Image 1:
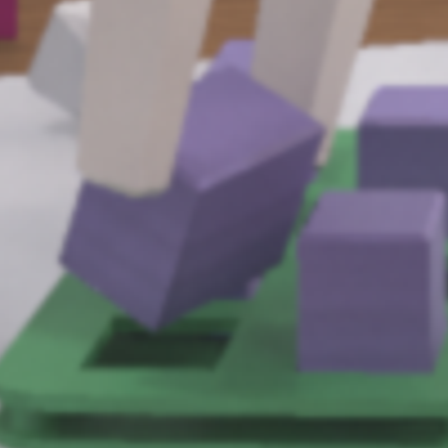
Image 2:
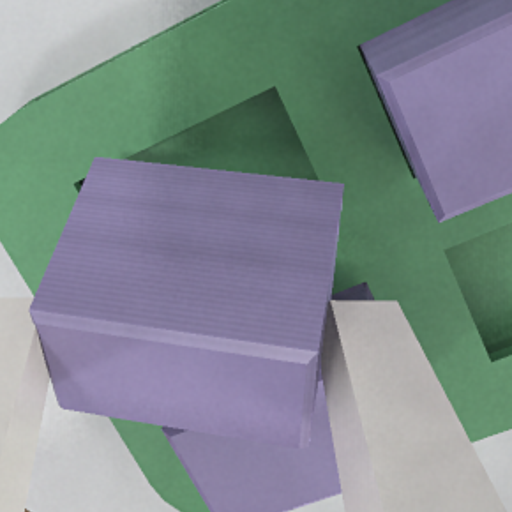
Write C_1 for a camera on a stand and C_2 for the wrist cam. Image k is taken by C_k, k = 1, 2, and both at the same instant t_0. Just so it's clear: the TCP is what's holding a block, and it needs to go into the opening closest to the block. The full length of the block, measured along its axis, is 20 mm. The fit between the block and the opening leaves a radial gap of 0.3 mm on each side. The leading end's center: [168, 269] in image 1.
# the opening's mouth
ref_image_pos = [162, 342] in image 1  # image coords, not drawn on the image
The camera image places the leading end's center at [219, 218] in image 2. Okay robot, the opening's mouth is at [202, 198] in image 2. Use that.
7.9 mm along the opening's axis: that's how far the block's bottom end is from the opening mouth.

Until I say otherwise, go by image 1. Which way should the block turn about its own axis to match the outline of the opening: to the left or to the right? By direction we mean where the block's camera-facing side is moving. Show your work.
Across its leading end, its midline runs from [125, 239] to [212, 299]
Matched to the opening, that would run from [114, 251] to [223, 287]
So it's rolled about 28° to the left
Final answer: Right
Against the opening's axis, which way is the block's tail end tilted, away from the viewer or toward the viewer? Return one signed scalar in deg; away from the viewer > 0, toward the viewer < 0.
-22
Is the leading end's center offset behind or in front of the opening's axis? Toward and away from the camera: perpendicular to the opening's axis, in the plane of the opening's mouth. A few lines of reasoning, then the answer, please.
Image 1: leading end at [168, 269], opening at [162, 342]
Image 2: leading end at [219, 218], opening at [202, 198]
Let g be the gap along the axis, d the offset away from image 1's camera, and s the offset to the right in image 1
s ≈ 0.9 mm
In image 1 it looks 8.2 mm out along the axis: 0.97 g + 0.24 d = 8.2
In image 2 it looks 1.5 mm out along the axis: 0.33 g - 0.72 d + 0.62 s = 1.5
Solving: g = 7.9 mm, d = 2.3 mm
Final answer: Behind
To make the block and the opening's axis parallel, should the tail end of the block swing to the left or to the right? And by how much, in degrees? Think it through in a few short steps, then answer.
Leading end at [168, 269]
20 mm back along its center line: [215, 123]
If it were straight, that would be at [165, 93]
The difference has a component of 49.5 px to the right
At about 9.1 px/mm, that's 49.5 / 9.1 = 5.4 mm
Its tail end leans asin(5.4 / 20) = 16° that way, so its leading end points to the left
Final answer: Left, 16°
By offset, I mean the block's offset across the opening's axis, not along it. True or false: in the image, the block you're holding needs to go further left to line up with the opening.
True
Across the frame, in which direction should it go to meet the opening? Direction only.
left
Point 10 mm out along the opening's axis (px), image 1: [160, 255]
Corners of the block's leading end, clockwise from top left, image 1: [64, 269], [184, 210], [270, 268], [152, 330]
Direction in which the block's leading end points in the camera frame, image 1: [-0.27, 0.80, 0.53]
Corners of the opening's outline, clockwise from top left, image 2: [73, 183], [275, 85], [334, 212], [138, 297]
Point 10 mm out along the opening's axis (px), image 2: [193, 230]
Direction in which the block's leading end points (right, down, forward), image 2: [0.23, -0.75, 0.62]
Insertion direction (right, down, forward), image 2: [0.11, -0.41, 0.91]
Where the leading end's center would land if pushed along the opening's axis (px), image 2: [224, 193]
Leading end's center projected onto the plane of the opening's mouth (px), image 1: [170, 337]
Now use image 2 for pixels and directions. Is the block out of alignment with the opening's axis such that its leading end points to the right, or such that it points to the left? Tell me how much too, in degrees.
Right, 2°
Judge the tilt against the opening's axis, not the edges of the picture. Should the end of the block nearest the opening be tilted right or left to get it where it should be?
left
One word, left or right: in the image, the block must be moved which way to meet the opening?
left
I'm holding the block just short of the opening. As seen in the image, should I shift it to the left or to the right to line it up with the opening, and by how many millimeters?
To the left, 2.2 mm
